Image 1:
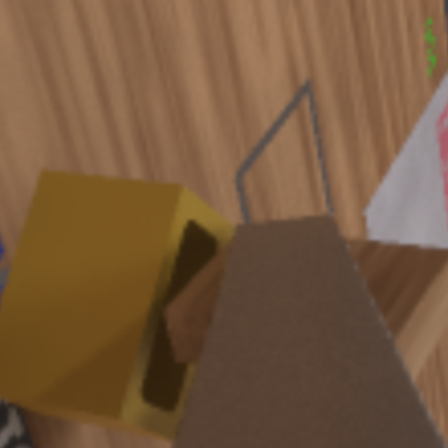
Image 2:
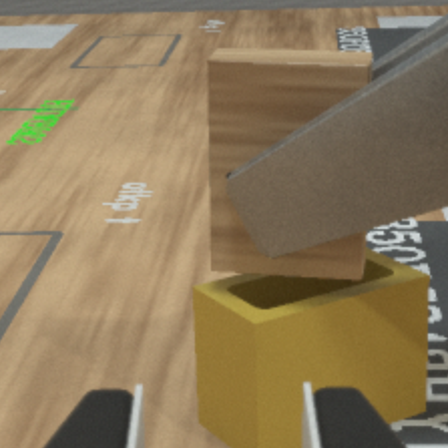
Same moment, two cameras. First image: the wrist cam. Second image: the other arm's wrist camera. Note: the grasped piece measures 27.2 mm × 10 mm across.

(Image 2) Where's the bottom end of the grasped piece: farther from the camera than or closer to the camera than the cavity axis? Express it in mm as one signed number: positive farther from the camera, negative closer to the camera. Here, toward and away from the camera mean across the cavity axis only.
-2.7
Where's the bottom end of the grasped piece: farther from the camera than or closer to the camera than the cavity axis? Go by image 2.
closer
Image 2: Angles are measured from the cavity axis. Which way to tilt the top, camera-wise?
Away from the camera.
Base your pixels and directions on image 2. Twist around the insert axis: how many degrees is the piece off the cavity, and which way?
41.7°, clockwise
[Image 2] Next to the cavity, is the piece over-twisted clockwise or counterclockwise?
clockwise
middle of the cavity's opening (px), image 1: [181, 315]
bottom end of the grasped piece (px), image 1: [210, 290]
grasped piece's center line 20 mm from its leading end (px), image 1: [319, 306]
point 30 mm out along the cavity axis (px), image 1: [349, 343]
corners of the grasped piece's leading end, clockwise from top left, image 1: [243, 224], [252, 274], [174, 363], [162, 309]
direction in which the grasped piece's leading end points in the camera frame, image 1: [-0.88, -0.05, 0.46]
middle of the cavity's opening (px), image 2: [311, 280]
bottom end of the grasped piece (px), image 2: [288, 265]
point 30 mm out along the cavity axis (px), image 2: [309, 122]
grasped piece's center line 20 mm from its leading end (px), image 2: [289, 160]
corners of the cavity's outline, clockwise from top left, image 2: [221, 288], [355, 253], [399, 273], [261, 311]
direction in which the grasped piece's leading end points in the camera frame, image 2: [0.01, 0.93, 0.36]
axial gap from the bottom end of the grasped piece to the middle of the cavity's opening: 4.1 mm
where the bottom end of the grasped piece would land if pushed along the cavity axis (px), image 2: [289, 286]
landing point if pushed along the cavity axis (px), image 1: [189, 287]
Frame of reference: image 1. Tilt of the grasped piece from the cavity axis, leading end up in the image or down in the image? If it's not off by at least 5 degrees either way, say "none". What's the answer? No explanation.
none
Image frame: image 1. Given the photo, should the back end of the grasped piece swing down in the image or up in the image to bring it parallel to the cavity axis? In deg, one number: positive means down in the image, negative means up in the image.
0.4
